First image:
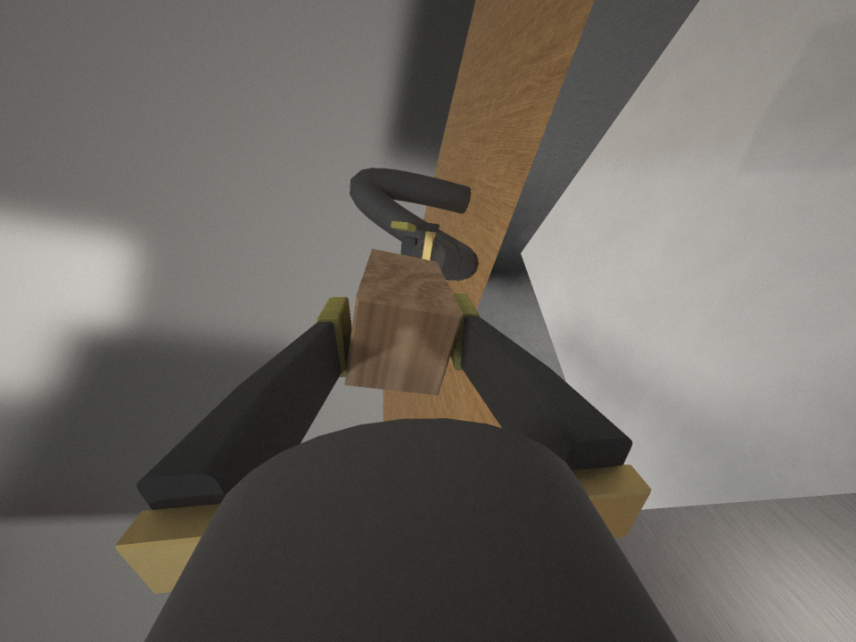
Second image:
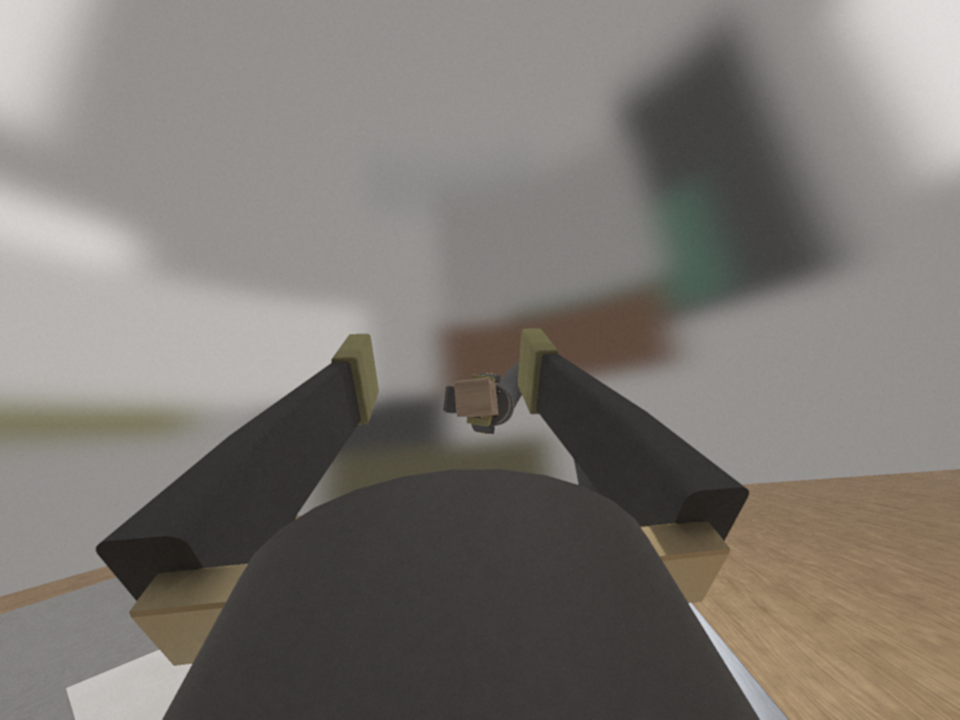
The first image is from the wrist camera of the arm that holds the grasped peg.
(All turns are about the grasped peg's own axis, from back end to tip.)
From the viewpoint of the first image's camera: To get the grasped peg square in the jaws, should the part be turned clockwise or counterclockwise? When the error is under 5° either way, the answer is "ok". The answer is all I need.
counterclockwise
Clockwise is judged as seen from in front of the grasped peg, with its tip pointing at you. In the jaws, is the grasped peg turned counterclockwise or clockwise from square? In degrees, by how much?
counterclockwise, 12.5°
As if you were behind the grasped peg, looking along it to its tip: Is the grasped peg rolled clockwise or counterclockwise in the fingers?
clockwise
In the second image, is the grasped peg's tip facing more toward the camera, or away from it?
toward
